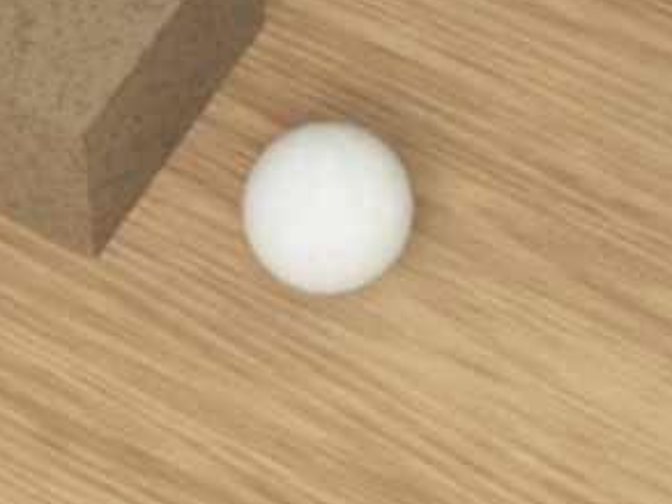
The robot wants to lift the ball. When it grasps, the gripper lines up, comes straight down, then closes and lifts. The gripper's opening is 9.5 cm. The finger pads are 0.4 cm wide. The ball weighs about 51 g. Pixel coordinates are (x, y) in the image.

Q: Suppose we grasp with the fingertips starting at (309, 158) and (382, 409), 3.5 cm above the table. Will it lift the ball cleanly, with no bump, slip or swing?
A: No
